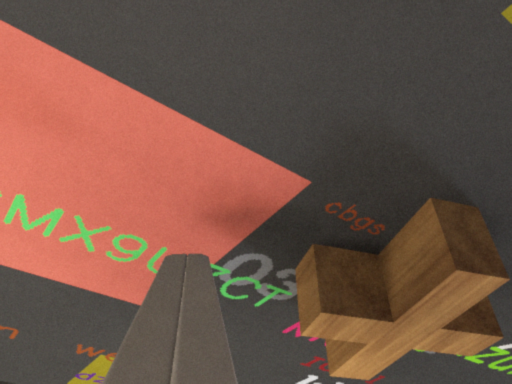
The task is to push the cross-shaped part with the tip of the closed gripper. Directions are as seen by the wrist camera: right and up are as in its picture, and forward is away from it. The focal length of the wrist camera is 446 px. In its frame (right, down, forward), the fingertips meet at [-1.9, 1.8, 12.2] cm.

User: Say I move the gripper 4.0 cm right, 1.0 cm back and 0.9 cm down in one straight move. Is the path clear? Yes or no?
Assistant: Yes
